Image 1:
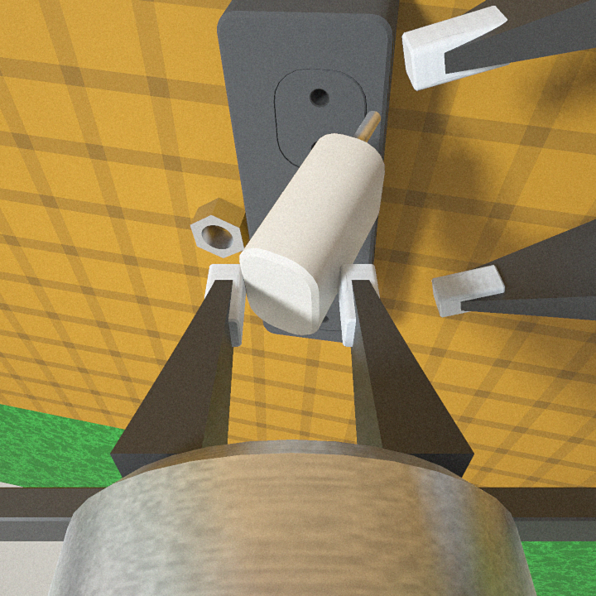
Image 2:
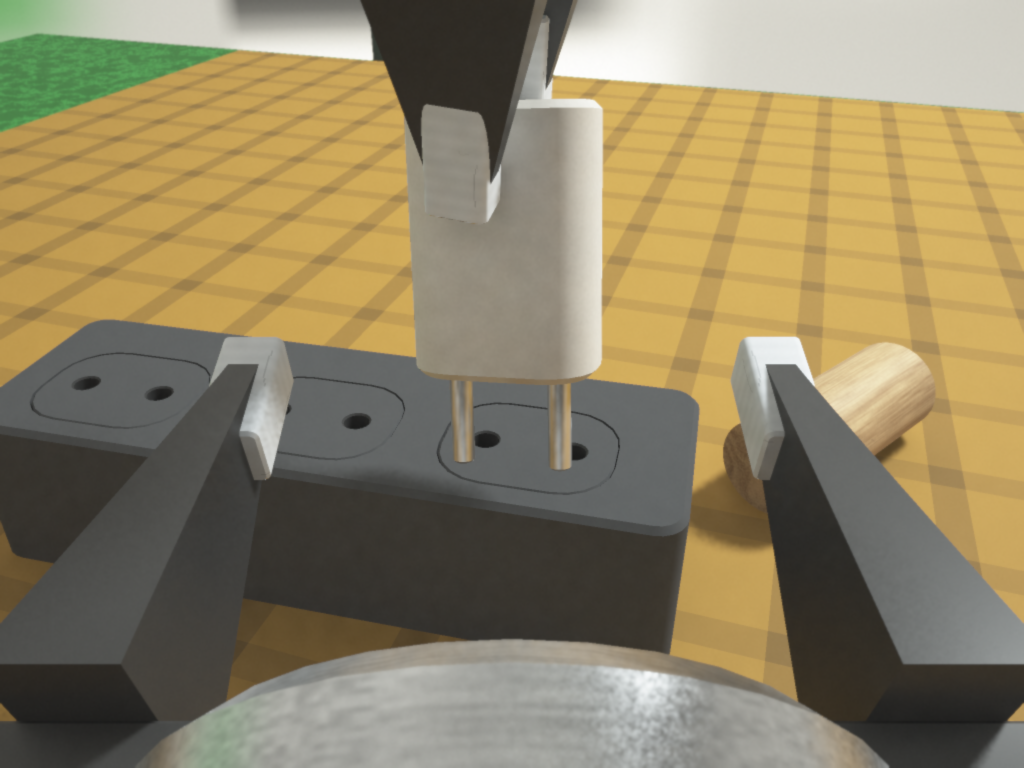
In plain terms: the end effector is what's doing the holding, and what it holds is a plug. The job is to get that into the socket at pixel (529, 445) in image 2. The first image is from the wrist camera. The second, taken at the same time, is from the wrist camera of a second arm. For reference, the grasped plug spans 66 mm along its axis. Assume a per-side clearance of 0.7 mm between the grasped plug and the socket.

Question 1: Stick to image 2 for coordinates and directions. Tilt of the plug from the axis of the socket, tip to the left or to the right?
Right
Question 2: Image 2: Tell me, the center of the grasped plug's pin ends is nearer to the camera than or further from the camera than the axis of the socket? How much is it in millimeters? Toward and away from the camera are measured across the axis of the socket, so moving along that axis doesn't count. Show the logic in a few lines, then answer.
Image 2: tip at (511, 464), socket at (529, 445)
Image 1: tip at (371, 141), socket at (319, 124)
Let g be the gap along the axis, d the offset away from image 2's camera, and s the offset to the right in image 2
s ≈ -3.5 mm
In image 2 it looks -3.7 mm out along the axis: 0.81 g + 0.58 d + 0.01 s = -3.7
In image 1 it looks 17.3 mm across the axis (right is positive): -0.89 d - 0.45 s = 17.3
Solving: g = 8.1 mm, d = -17.7 mm
So: Nearer, 17.7 mm
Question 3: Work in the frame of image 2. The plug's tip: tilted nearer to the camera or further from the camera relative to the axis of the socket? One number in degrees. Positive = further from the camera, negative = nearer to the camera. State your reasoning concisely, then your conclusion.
If it were straight, the plug would be seen about 53° from end-on
It's seen about 70° from end-on
Its tail end leans 70 - 53 = 17° further from the camera, so its tip points nearer to the camera
So: -17
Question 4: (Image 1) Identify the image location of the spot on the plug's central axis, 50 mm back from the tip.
(304, 254)
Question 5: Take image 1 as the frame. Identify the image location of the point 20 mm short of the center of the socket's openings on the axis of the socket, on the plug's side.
(309, 160)
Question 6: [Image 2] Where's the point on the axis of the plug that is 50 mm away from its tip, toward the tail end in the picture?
(505, 197)
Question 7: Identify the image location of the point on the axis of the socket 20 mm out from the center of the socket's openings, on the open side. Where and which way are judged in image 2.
(530, 363)
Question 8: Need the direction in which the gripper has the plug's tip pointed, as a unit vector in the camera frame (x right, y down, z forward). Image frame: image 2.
[0.02, 0.96, 0.26]
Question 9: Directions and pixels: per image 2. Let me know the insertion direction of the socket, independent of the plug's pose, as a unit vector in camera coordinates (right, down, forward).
[-0.01, 0.85, 0.52]
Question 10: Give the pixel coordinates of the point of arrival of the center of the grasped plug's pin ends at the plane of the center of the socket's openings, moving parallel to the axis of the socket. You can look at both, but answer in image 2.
(510, 497)
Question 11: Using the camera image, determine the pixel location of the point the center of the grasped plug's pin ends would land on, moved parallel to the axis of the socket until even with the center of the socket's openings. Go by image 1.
(374, 127)
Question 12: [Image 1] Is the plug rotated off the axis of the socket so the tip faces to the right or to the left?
Right
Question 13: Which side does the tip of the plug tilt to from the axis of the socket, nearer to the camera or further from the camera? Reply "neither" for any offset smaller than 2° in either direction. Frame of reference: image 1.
Nearer
